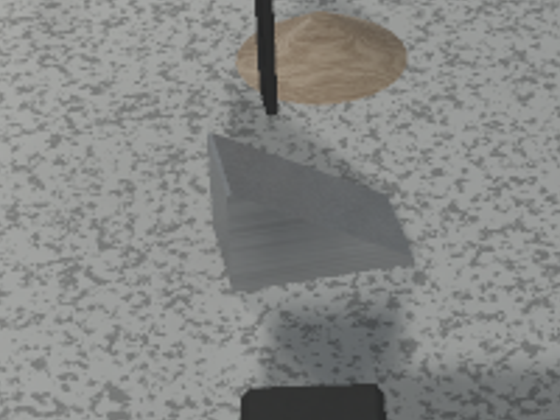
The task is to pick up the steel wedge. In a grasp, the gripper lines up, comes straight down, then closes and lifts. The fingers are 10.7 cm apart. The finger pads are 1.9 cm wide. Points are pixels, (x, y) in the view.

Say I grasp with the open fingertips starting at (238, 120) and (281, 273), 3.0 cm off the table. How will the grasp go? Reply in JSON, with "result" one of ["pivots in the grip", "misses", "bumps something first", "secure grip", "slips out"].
{"result": "secure grip"}
